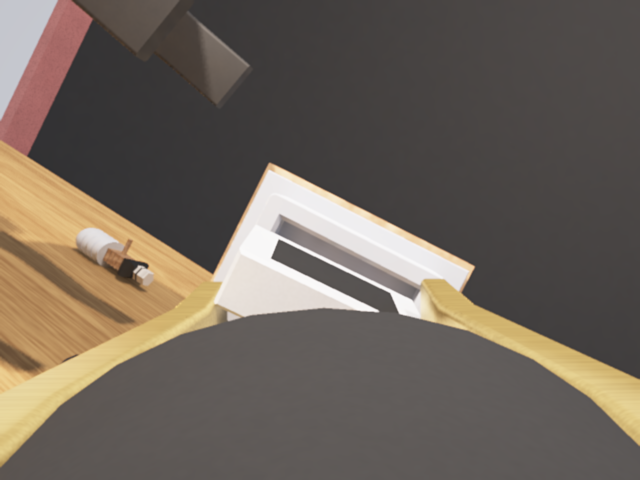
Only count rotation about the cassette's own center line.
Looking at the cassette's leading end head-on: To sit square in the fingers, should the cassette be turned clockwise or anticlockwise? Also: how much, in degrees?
Clockwise, 27°
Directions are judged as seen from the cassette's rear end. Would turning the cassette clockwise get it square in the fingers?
No
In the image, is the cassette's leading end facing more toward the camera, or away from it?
Away
